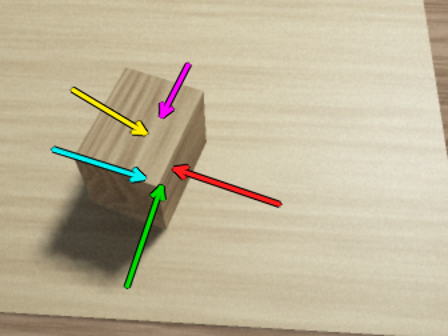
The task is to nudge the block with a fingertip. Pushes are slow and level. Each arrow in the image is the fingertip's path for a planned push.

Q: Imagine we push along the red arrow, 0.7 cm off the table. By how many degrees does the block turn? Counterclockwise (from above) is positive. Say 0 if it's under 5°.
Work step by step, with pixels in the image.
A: The push goes from (279, 204) to (175, 168).
In the image, it goes mostly left.
The center of mass is at (146, 149). Projected to the push's height, it's at (148, 160).
The push's line passes through the center of mass.
Pushing left, through the center of mass, slides it with almost no turn.
Answer: 0
